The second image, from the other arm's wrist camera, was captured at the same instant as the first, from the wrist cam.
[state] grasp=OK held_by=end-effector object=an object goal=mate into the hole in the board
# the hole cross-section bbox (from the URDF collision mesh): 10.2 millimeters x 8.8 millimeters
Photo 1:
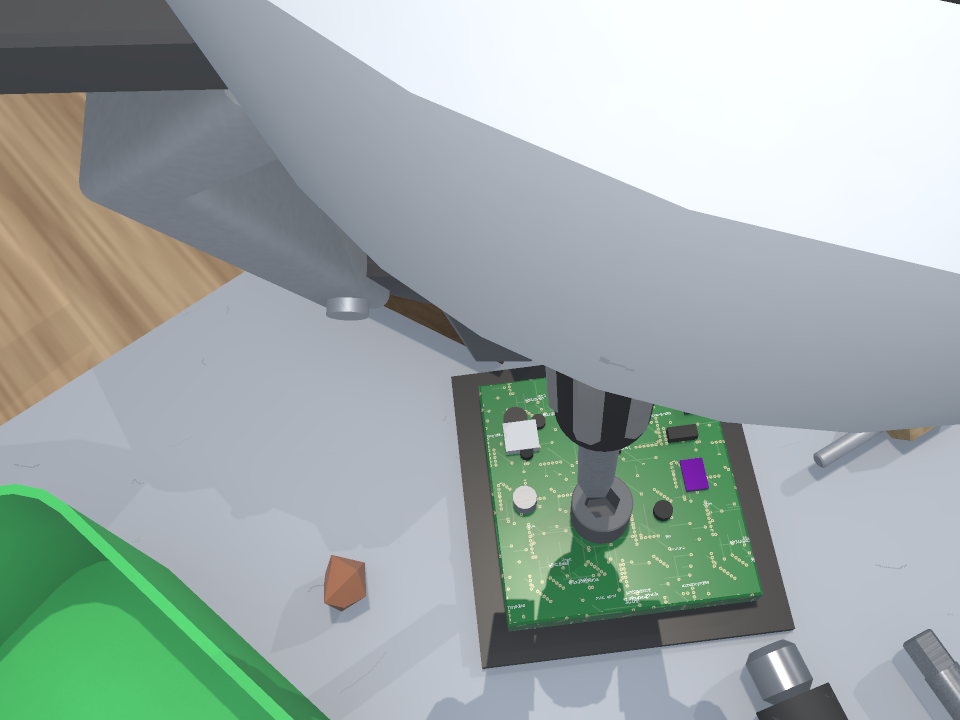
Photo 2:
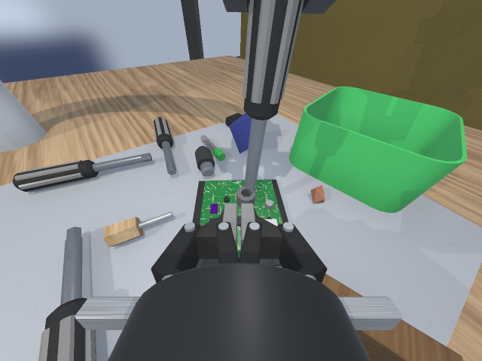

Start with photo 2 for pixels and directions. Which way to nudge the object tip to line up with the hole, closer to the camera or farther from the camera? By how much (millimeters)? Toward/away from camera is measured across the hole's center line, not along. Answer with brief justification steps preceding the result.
Photo 2: lower end at (249, 185), hole at (246, 192)
Photo 1: lower end at (595, 482), hole at (602, 501)
Let g be the gap along the axis, d the offset away from photo 2's camera, and s the offset to the right in photo 2
s ≈ 2.5 mm
In photo 2 it looks 6.6 mm out along the axis: 0.64 g + 0.77 d - 0.01 s = 6.6
In photo 1 it looks 4.5 mm out along the axis: 0.31 g - 0.94 d - 0.17 s = 4.5
Solving: g = 11.9 mm, d = -1.3 mm
Answer: 1.3 mm farther
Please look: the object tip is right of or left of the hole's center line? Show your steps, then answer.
Lower end at (249, 185), hole at (246, 192)
Gap along the axis ≈ 12.0 mm
Pushed straight in, it lands at (248, 194)
Its miss has a component of 2.8 px right
Scale that way ≈ 1.11 px/mm
Offset = 2.8 / 1.11 = 2.5 mm
Answer: Right
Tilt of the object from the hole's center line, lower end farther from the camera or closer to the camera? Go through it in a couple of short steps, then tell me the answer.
If it were straight, the object would be seen about 42° from end-on
It's seen about 46° from end-on
Its tail end leans 46 - 42 = 4° farther from the camera, so its lower end points closer to the camera
Answer: Closer
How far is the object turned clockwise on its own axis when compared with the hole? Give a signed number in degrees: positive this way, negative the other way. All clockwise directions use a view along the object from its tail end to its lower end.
8
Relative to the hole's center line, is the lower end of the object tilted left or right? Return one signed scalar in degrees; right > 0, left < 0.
-1
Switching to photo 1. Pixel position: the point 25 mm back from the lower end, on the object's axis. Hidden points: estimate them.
(597, 456)
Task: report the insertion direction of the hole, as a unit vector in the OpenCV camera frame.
[0.06, 0.45, 0.89]
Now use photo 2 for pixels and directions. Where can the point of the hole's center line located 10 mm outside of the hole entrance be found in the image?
(246, 185)
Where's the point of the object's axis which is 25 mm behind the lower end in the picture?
(253, 161)
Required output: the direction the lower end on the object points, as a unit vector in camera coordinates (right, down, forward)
[-0.06, 0.74, 0.67]
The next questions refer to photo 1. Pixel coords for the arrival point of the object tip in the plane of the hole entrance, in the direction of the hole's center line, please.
(593, 496)
